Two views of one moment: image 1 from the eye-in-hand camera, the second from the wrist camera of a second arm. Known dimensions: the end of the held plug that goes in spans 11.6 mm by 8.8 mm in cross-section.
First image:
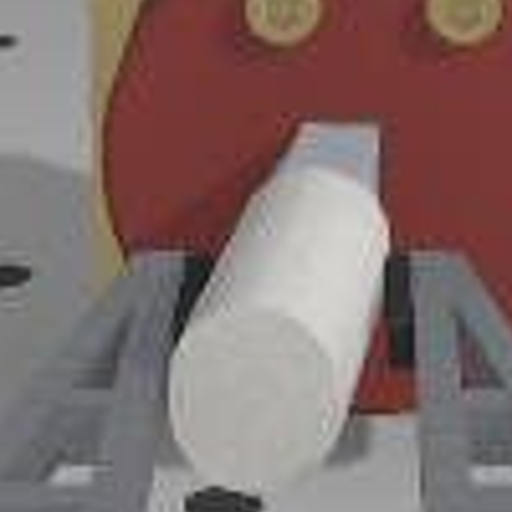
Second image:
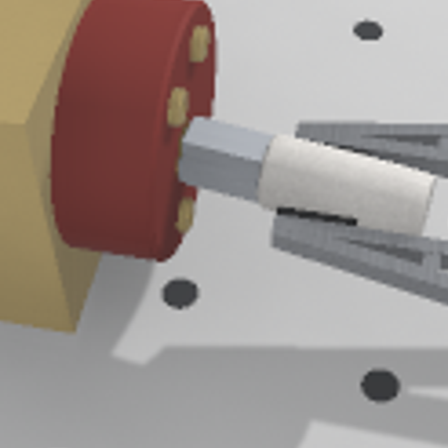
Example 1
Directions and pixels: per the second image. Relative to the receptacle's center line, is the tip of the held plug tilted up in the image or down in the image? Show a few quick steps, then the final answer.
Tip at (189, 149)
30 mm back along its center line: (349, 191)
If it were straight, that would be at (353, 175)
The difference has a component of 17.0 px down in the image
At about 5.66 px/mm, that's 17.0 / 5.66 = 3.0 mm
Its back end leans asin(3.0 / 30) = 6° that way, so its tip points up in the image
=> Up
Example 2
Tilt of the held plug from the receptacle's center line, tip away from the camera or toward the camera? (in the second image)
Away
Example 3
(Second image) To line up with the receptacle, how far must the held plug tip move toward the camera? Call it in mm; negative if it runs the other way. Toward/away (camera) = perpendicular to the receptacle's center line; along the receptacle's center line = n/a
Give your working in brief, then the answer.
The second image: tip at (189, 149), receptacle at (184, 148)
The first image: tip at (341, 187), receptacle at (342, 183)
Let g be the gap along the axis, d the offset away from the second image's camera, and s the offset downward in the second image
s ≈ 0.0 mm
In the second image it looks 0.9 mm out along the axis: 0.98 g + 0.19 d = 0.9
In the first image it looks -0.1 mm across the axis (right is positive): 0.66 d - 0.75 s = -0.1
Solving: g = 0.9 mm, d = -0.2 mm
=> -0.2
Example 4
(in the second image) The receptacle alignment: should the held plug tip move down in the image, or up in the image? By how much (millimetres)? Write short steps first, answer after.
Tip at (189, 149), receptacle at (184, 148)
Gap along the axis ≈ 0.9 mm
Pushed straight in, it lands at (184, 149)
Its miss has a component of 0.3 px down in the image
Scale that way ≈ 5.53 px/mm
Offset = 0.3 / 5.53 = 0.1 mm
=> Up, 0.1 mm
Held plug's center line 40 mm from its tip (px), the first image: (263, 376)
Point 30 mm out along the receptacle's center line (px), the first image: (341, 319)
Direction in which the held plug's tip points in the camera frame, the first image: [0.13, -0.19, 0.97]
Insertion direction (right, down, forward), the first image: [0.00, -0.19, 0.98]
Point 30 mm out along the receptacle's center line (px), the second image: (349, 174)
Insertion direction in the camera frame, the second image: [-0.98, -0.16, 0.07]
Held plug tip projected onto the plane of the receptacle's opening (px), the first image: (342, 183)
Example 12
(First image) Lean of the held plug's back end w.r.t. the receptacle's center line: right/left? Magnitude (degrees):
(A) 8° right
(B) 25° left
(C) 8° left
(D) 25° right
C
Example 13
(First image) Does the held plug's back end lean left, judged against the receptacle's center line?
Yes
